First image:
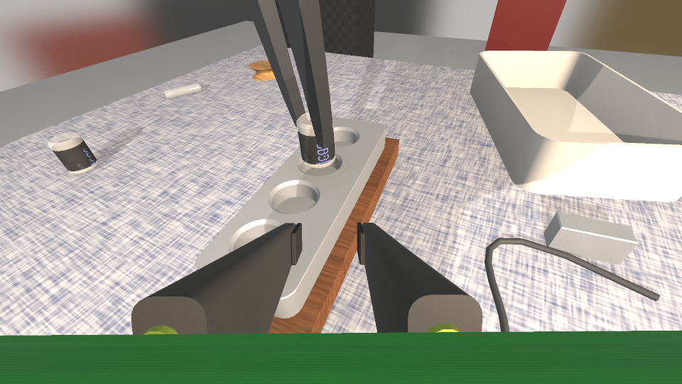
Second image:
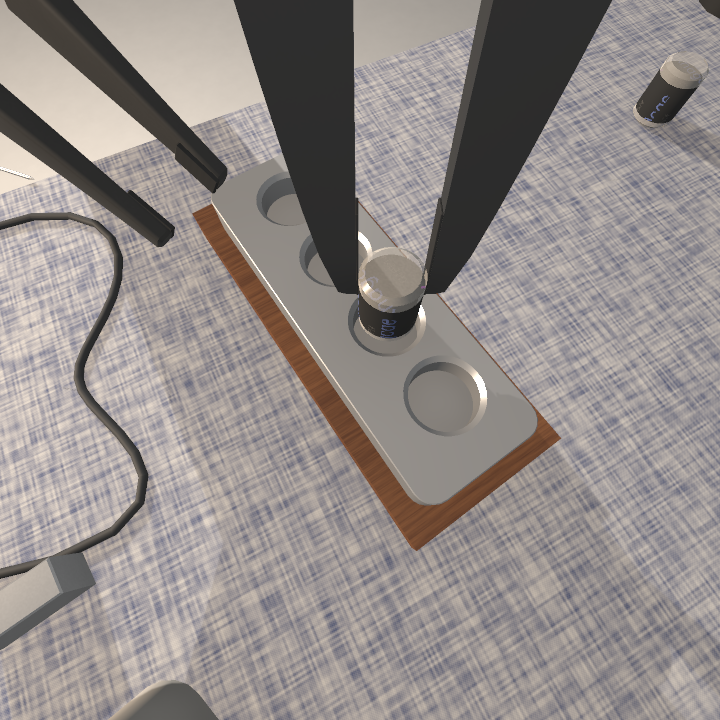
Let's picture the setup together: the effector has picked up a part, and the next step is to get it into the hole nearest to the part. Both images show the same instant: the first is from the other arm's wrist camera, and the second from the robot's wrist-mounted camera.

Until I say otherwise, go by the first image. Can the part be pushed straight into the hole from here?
Yes. It's lined up and straight, so guide it straight in.
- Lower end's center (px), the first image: (318, 160)
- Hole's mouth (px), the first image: (319, 162)
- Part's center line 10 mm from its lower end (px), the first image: (317, 148)
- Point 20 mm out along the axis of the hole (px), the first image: (317, 136)
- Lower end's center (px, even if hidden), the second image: (387, 317)
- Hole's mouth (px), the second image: (386, 320)
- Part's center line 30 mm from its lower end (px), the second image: (393, 276)
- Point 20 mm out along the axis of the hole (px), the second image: (390, 295)
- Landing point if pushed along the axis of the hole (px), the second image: (386, 318)
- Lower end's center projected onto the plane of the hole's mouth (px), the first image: (319, 162)
